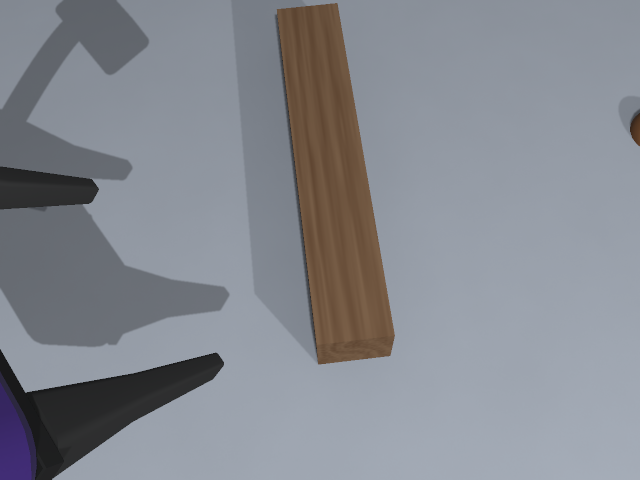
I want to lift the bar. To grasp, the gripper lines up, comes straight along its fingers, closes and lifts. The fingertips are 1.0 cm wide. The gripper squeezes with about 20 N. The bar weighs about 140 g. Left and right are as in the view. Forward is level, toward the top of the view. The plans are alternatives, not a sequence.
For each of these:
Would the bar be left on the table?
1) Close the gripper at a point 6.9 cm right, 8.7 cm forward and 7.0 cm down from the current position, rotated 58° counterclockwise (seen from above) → No
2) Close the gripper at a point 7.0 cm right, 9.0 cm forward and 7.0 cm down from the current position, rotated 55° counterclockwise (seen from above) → No
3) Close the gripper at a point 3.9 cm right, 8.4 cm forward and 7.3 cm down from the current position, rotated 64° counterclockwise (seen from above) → Yes
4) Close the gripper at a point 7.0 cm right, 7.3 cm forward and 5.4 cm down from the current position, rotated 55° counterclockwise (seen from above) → Yes
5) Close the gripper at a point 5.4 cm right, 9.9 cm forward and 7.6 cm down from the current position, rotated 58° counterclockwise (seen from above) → No
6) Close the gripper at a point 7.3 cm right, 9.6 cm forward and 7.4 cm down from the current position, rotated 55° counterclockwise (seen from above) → No
